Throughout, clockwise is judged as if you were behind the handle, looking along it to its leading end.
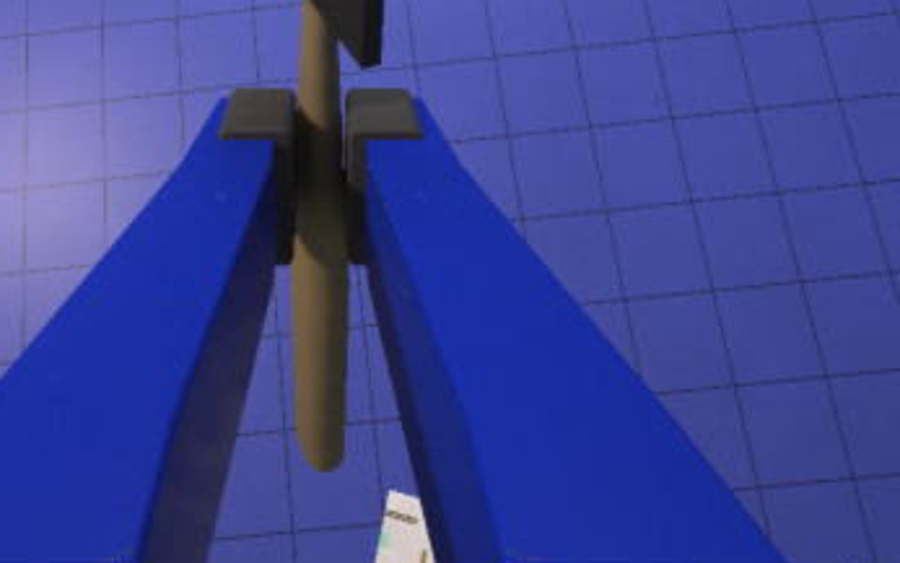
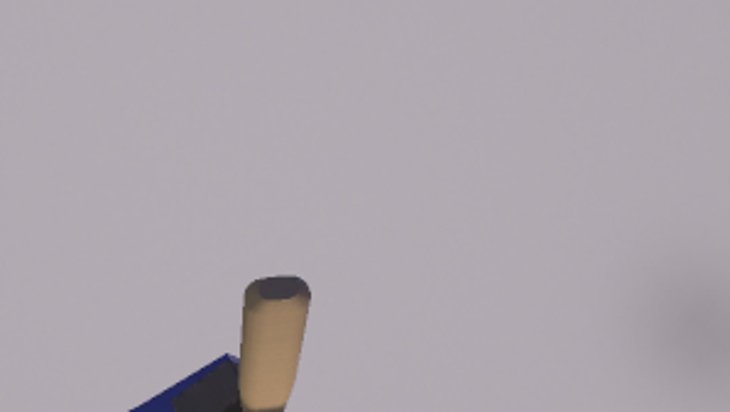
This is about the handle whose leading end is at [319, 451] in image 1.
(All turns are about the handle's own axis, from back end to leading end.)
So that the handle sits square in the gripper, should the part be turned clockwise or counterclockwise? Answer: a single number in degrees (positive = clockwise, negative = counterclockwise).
23
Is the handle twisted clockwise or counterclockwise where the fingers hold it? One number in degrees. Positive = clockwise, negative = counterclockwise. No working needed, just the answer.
-23
